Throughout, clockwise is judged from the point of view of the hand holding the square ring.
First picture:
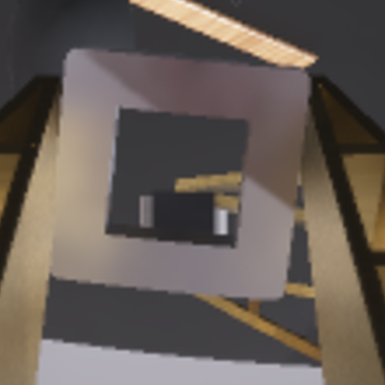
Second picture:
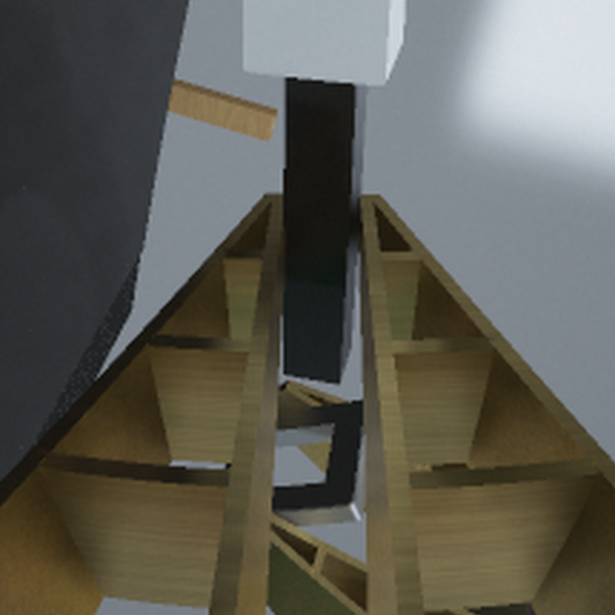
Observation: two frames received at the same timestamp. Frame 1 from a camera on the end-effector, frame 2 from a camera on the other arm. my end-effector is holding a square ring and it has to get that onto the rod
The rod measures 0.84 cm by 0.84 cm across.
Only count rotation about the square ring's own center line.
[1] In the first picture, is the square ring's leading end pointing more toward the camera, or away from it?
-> away

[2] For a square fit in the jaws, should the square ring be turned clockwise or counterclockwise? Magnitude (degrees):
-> counterclockwise, 6 degrees

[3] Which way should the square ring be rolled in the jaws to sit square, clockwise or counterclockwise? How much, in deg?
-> counterclockwise, 6 degrees
